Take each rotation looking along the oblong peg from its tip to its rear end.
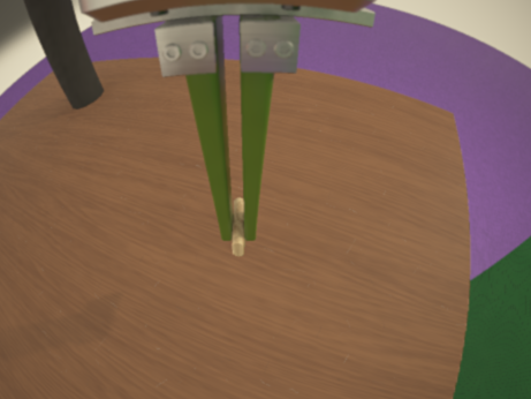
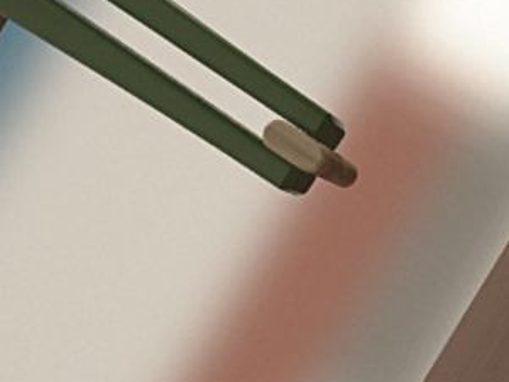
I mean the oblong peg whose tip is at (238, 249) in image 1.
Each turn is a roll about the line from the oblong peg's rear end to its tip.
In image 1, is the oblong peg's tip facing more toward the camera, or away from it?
toward
